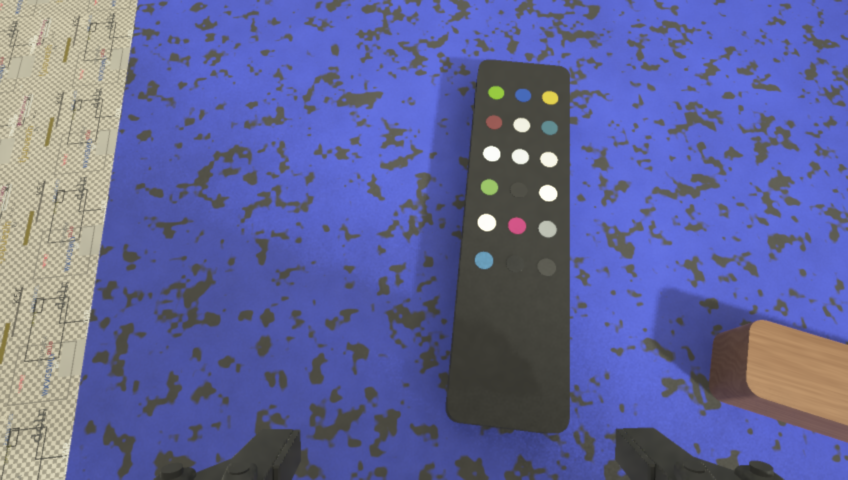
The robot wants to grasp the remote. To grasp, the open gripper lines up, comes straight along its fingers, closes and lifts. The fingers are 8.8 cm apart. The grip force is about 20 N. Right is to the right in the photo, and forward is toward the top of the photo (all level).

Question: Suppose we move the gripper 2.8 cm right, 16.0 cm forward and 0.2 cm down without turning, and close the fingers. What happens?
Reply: The fingers miss it, and close on air.

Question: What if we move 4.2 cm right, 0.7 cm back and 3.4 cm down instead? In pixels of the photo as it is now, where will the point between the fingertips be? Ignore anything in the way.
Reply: (575, 463)

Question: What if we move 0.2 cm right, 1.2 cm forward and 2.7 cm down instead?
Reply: (456, 404)
